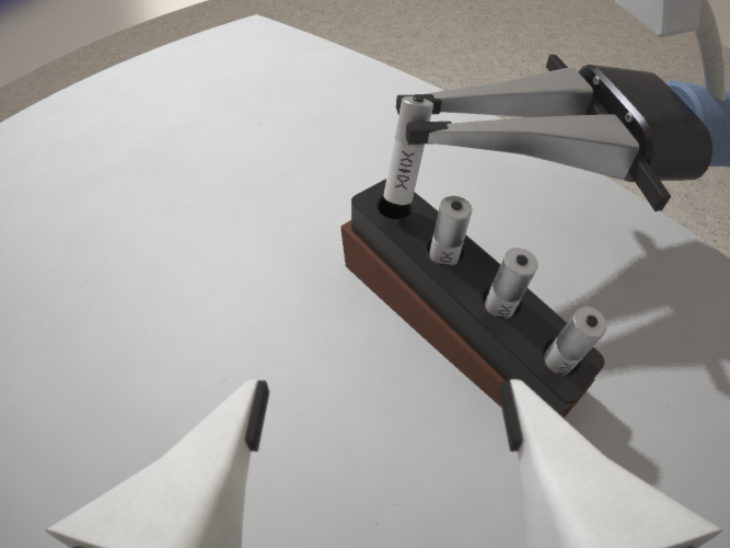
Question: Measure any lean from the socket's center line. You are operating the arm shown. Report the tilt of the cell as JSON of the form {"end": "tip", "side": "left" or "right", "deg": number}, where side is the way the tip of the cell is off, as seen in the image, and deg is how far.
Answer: {"end": "tip", "side": "left", "deg": 5}

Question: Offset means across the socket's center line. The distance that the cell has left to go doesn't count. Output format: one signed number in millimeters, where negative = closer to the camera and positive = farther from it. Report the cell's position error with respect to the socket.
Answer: -4

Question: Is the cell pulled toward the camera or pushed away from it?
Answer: pulled

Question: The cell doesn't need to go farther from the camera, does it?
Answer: Yes, it does.

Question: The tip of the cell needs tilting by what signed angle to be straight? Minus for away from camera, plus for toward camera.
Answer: -18°

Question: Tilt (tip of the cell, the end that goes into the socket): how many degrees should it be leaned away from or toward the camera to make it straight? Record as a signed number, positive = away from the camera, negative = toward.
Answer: 18°

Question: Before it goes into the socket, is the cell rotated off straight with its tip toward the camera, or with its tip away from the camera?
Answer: It's rotated with its tip toward the camera.

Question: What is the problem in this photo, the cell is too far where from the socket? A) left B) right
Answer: B

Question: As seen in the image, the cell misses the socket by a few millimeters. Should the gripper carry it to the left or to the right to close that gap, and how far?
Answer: To the left, 1 mm

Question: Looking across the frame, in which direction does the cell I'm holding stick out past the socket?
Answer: To the right.
